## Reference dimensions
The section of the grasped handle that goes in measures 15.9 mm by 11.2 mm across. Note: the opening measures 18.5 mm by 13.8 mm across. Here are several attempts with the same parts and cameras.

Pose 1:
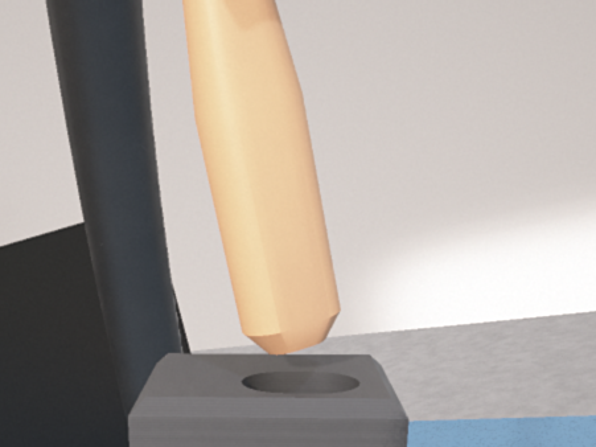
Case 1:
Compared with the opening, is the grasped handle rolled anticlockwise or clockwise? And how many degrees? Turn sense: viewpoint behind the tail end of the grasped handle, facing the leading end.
Anticlockwise, 22 degrees

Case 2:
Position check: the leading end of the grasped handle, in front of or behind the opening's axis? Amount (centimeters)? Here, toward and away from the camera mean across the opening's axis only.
Behind, 0.2 cm

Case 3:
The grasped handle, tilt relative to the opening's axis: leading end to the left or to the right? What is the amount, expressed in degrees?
Right, 12 degrees

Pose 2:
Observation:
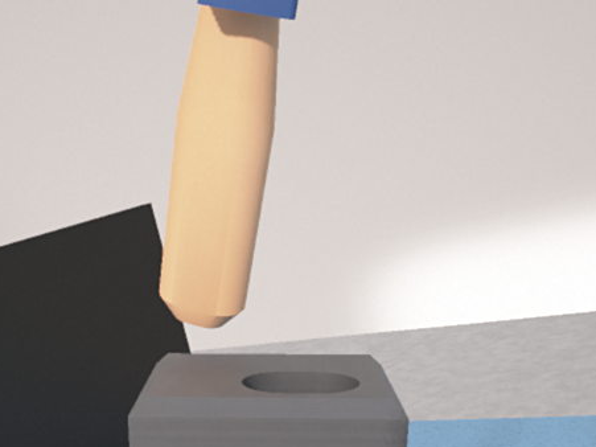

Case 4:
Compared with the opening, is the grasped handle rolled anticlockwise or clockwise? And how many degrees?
Clockwise, 13 degrees

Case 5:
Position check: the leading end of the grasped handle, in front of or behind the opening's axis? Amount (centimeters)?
Behind, 2.8 cm

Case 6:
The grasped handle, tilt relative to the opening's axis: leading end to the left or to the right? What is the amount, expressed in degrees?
Left, 8 degrees

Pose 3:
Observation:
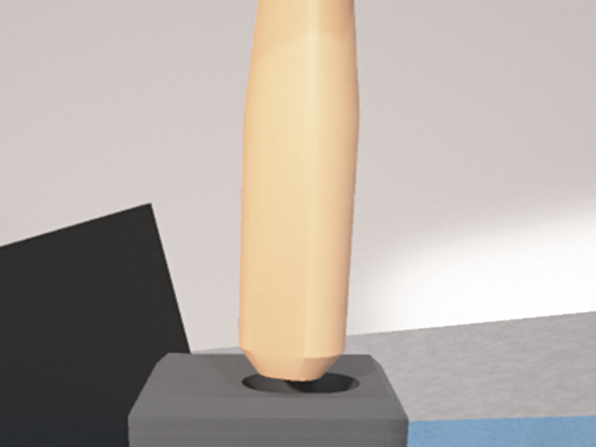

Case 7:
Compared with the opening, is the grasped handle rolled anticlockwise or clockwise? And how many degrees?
Clockwise, 23 degrees

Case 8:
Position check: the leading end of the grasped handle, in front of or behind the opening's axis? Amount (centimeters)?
In front, 0.7 cm

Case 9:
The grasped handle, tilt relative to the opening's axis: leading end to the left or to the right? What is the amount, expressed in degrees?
Left, 1 degree

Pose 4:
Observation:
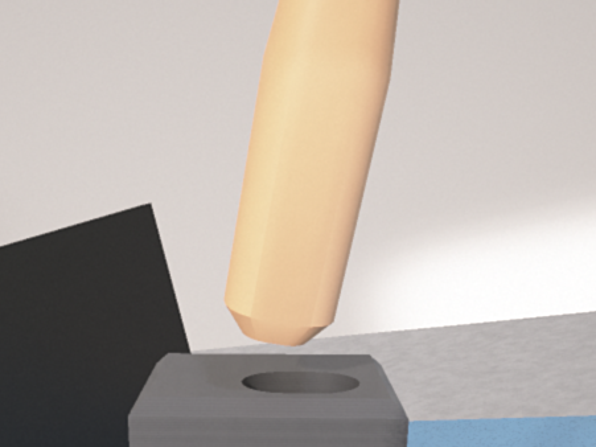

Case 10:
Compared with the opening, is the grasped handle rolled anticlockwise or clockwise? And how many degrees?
Anticlockwise, 2 degrees

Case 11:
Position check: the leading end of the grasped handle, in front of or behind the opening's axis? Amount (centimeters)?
In front, 0.9 cm

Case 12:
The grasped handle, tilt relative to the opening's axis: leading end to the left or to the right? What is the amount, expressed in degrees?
Left, 10 degrees

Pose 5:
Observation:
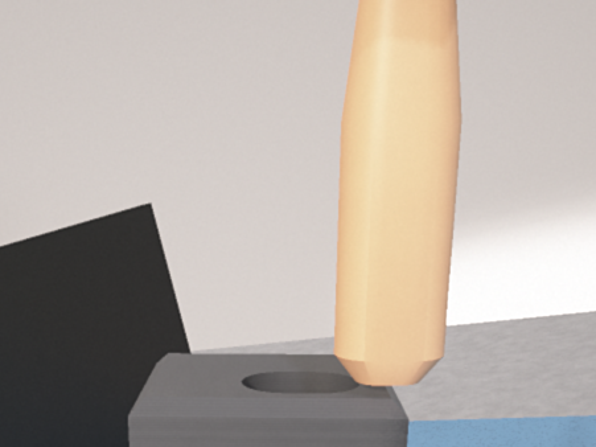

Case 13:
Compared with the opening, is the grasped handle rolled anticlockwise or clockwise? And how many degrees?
Anticlockwise, 1 degree

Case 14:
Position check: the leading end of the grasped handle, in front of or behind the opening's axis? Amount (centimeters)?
In front, 0.6 cm

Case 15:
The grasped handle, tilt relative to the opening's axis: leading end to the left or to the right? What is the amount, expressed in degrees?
0 degrees

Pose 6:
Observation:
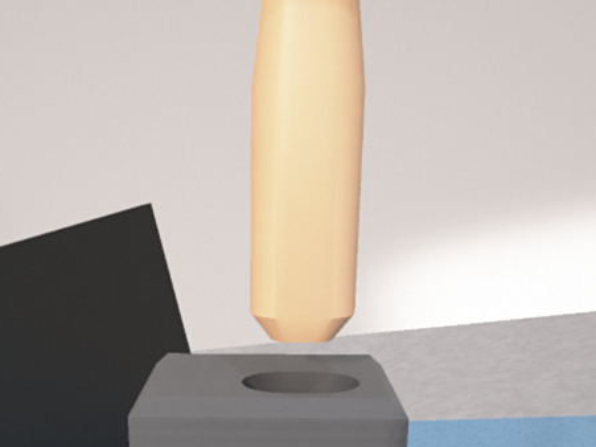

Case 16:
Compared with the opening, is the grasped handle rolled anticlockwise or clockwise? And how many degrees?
0 degrees

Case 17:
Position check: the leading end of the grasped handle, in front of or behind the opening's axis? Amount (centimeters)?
0.0 cm

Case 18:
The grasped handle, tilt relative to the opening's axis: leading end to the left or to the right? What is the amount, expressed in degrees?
0 degrees

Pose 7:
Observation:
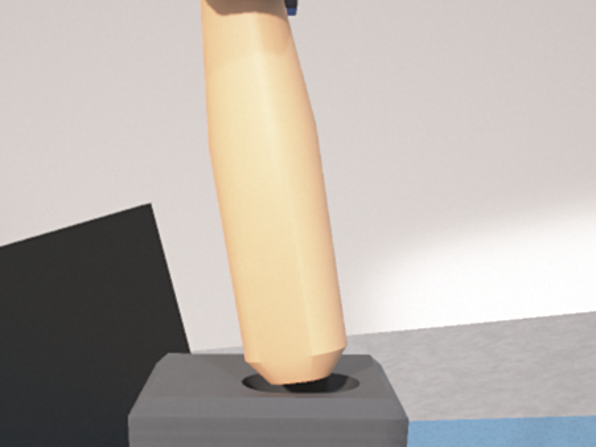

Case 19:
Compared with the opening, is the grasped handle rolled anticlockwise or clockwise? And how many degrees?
Clockwise, 18 degrees

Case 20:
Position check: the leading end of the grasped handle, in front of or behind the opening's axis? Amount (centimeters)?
In front, 0.2 cm

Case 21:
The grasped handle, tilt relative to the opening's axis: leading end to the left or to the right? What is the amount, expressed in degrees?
Right, 10 degrees
